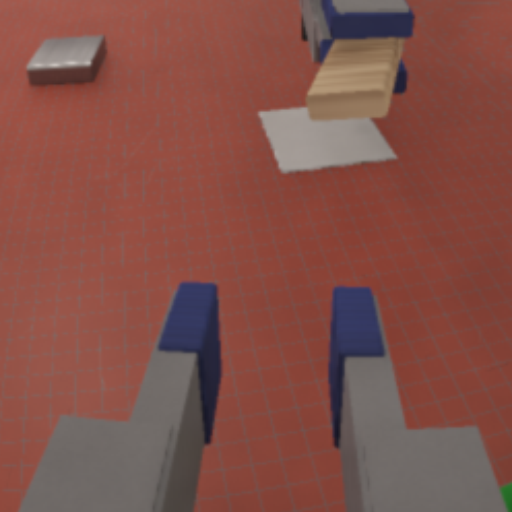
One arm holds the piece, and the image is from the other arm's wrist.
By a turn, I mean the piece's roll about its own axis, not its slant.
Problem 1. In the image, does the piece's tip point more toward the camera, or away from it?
Toward
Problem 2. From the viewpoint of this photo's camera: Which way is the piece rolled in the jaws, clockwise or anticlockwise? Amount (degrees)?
Anticlockwise, 12.8 degrees
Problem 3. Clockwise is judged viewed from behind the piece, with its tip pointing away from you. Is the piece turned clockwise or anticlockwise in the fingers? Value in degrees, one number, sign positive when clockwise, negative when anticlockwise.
12.8
